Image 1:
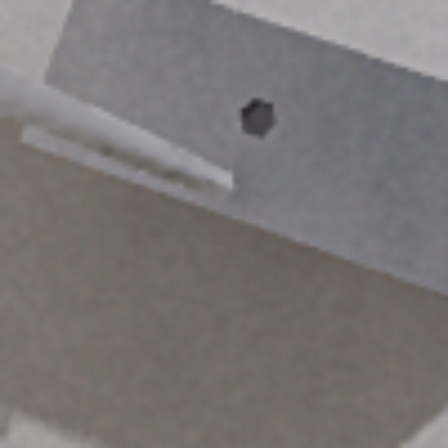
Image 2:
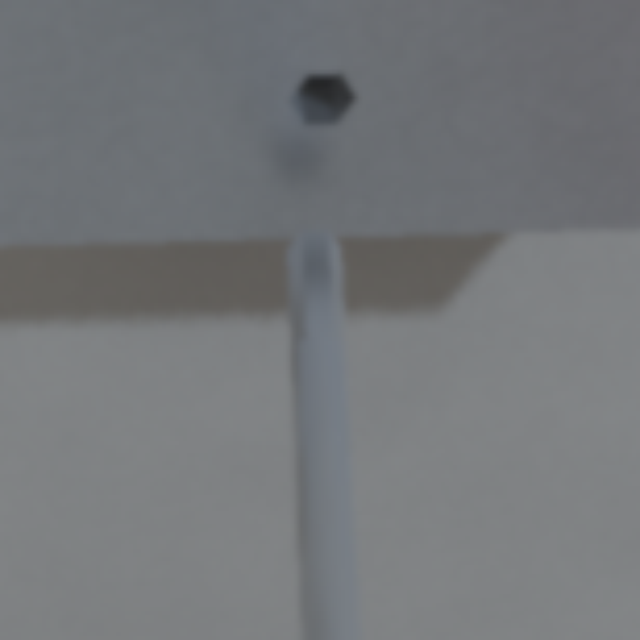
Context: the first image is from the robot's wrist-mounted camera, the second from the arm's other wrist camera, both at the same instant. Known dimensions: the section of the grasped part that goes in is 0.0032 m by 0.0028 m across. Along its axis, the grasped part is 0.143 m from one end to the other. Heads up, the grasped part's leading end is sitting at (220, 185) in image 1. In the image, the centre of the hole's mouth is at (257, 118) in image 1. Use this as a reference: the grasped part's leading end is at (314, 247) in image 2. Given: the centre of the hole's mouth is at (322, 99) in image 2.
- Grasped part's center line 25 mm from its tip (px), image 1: (143, 151)
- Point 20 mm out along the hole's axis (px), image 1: (217, 92)
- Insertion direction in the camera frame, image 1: [0.13, 0.25, 0.96]
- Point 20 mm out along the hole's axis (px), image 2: (358, 320)
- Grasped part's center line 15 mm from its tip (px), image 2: (321, 414)
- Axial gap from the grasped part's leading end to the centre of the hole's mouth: 4.1 mm
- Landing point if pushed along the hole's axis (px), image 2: (307, 204)
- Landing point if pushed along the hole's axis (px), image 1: (228, 188)

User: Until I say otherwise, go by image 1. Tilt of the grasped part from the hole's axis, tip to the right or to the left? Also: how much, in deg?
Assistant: 4° right

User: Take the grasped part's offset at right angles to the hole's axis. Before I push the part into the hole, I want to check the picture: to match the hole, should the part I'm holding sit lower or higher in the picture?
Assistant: higher

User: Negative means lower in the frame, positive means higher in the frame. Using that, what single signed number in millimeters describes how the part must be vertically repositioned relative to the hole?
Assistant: +6.8 mm

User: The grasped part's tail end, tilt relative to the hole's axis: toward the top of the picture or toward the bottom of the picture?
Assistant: Up

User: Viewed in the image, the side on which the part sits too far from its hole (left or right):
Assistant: Left
